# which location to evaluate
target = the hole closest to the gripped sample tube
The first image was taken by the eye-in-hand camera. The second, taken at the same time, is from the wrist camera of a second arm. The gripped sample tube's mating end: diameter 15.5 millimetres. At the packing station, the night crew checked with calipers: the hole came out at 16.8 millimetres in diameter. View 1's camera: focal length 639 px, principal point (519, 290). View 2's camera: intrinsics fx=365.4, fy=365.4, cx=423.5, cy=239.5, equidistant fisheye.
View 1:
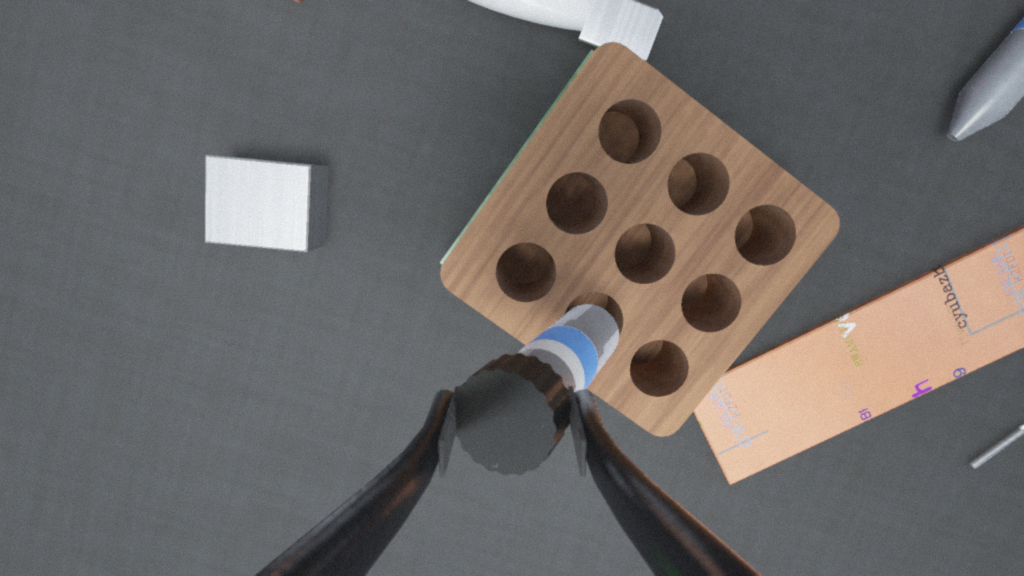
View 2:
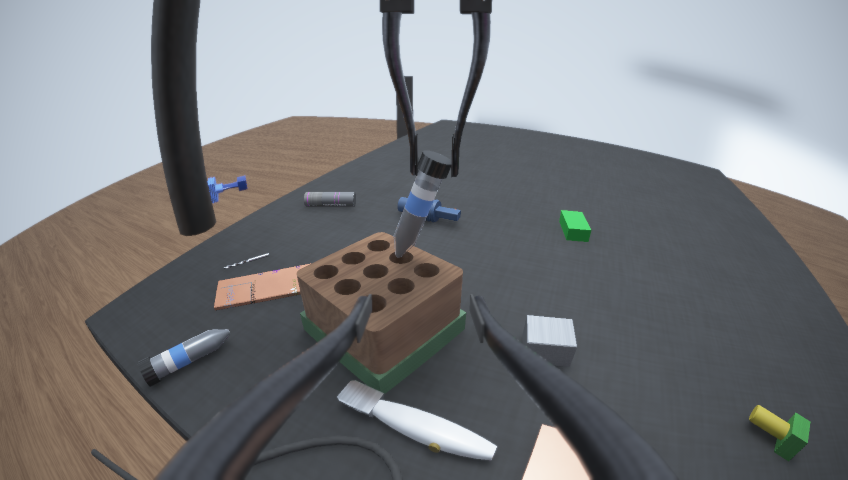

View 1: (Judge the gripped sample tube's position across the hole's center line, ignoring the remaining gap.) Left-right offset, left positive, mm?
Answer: -2 mm
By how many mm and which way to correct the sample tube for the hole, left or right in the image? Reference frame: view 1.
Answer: 2 mm left
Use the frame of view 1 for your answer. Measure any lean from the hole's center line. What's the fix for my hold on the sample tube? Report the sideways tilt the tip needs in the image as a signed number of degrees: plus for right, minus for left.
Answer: -20°
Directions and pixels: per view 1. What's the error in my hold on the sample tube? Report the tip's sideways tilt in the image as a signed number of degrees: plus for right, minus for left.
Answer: 20°
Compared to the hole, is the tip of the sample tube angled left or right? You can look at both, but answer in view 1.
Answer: Right.
